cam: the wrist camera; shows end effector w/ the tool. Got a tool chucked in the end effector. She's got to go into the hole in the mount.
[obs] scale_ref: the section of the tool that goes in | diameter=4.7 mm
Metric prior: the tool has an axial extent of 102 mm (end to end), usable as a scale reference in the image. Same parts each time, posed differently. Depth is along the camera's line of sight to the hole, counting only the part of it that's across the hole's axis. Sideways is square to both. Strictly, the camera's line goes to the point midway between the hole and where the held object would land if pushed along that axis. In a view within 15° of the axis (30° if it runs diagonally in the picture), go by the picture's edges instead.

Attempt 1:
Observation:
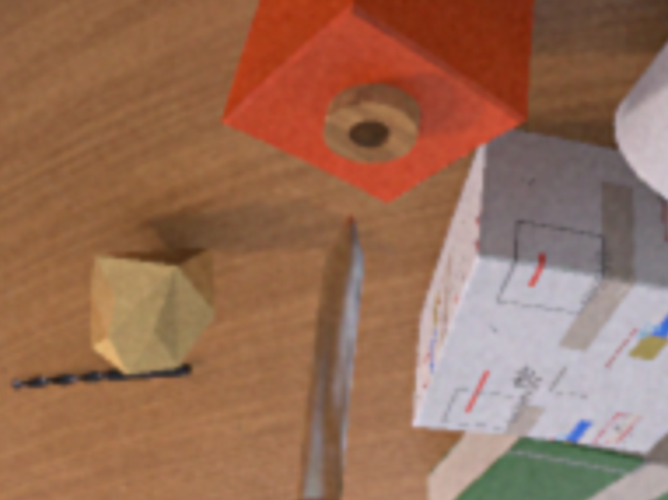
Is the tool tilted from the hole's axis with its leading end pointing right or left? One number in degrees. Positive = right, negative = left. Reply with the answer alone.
0
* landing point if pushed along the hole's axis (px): [368, 110]

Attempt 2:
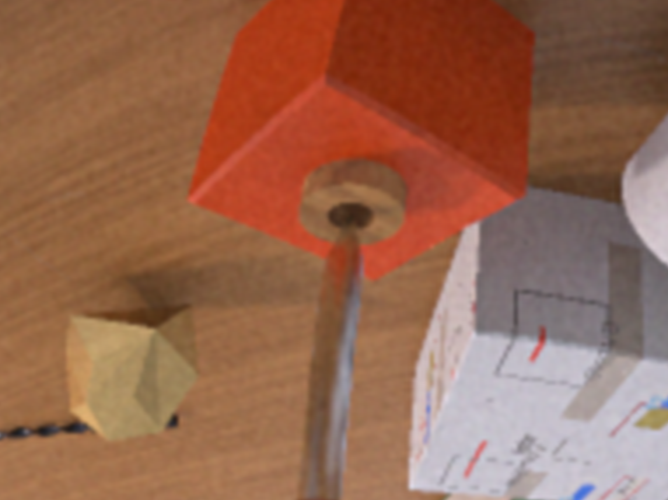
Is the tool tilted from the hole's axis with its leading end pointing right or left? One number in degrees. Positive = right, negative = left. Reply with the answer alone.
0
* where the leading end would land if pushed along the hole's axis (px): [351, 216]

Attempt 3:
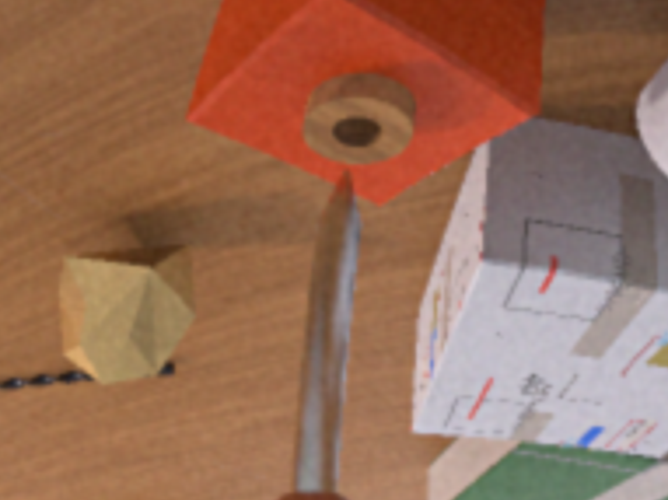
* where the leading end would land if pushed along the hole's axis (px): [354, 125]

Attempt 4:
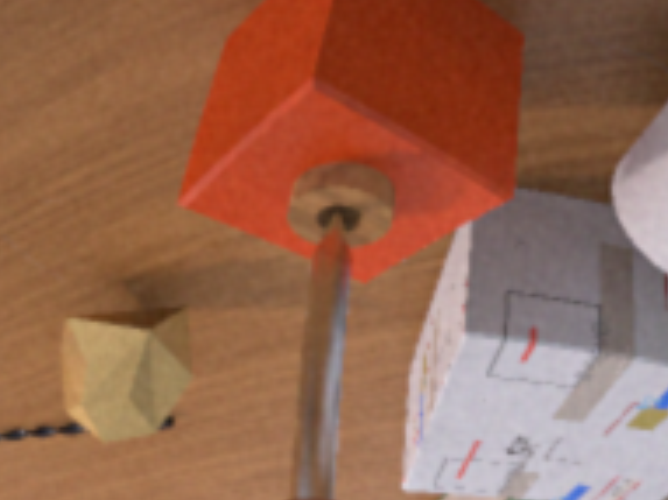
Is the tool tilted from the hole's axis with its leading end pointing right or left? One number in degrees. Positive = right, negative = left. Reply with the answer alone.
-1
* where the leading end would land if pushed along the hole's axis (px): [337, 211]

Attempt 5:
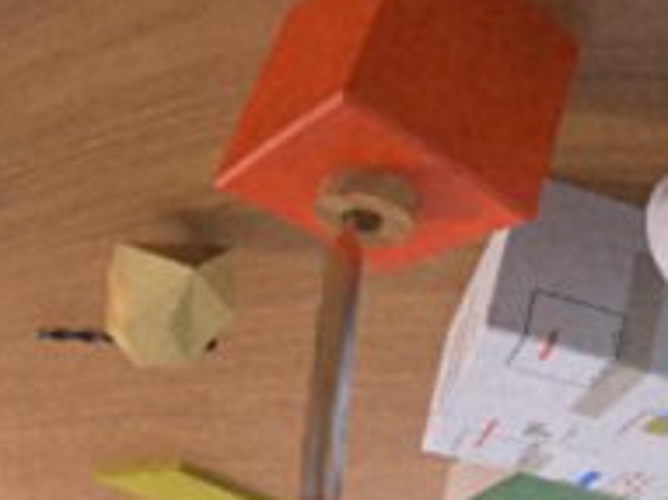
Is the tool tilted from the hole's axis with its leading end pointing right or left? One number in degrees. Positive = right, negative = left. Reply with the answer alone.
-7
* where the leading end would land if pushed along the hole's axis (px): [354, 206]

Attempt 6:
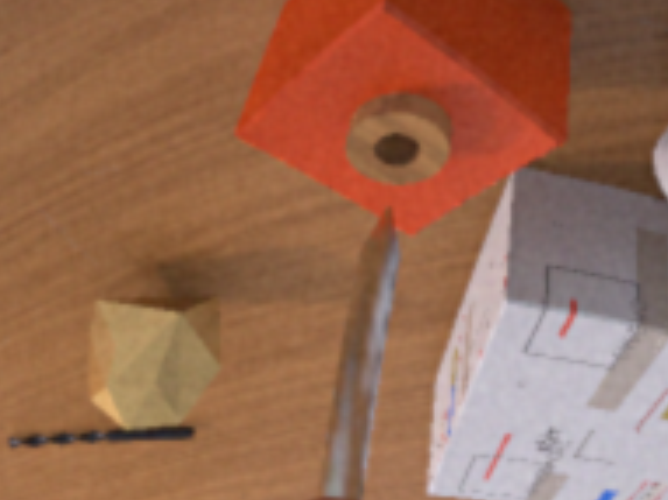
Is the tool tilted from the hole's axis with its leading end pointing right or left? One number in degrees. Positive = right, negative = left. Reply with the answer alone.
+2
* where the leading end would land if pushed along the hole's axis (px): [398, 156]

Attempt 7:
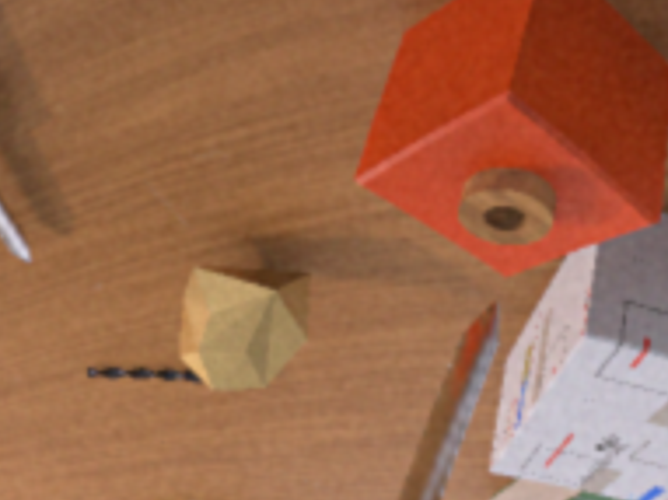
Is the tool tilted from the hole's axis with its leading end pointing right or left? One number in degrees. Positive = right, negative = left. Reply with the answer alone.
+8
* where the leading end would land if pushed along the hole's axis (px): [507, 236]
